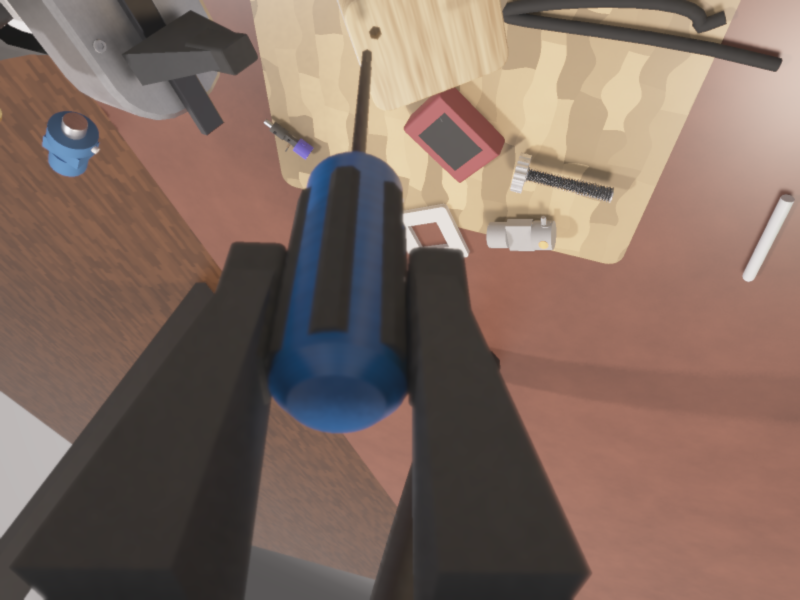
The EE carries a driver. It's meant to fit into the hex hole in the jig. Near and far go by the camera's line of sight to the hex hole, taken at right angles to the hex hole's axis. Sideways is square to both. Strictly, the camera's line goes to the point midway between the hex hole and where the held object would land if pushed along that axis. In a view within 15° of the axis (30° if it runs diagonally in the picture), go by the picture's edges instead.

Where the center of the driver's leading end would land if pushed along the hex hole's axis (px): (362, 42)

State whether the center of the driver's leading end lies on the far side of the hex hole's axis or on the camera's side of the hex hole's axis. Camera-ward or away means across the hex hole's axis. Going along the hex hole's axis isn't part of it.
Far side

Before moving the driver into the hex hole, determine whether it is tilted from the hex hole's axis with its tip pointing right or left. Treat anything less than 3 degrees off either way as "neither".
Right

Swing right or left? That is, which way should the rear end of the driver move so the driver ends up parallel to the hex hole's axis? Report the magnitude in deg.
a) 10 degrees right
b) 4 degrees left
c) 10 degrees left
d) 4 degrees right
a
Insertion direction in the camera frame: [-0.17, -0.65, 0.74]
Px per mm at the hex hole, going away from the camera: 3.3
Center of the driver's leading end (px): (367, 54)

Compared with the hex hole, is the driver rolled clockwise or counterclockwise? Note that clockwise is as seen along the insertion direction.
Clockwise

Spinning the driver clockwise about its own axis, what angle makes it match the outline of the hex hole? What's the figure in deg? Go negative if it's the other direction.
-20
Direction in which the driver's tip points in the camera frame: [-0.01, -0.70, 0.72]
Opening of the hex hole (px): (375, 32)
